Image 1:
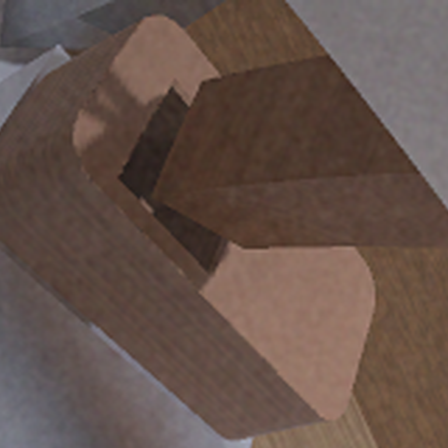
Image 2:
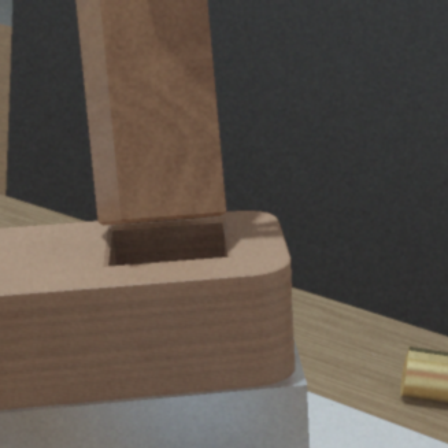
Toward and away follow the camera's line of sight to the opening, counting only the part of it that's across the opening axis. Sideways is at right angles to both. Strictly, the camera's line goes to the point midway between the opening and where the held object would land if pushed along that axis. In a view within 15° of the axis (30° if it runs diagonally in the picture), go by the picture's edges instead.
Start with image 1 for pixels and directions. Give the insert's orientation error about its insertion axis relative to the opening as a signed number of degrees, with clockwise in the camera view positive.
-16°

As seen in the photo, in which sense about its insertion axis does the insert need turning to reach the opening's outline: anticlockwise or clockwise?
clockwise

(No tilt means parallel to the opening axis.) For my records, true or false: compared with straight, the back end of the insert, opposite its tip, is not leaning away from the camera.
True

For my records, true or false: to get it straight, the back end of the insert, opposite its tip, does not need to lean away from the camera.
False

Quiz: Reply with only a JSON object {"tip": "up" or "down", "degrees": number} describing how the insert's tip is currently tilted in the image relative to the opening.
{"tip": "up", "degrees": 9}

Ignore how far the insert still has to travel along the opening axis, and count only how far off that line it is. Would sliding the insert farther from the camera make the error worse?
Yes

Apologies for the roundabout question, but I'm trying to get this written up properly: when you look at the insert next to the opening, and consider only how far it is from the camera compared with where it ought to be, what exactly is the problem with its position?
It's too far from the camera

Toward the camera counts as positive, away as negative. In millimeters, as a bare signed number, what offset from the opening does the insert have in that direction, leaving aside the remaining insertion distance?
-1.7
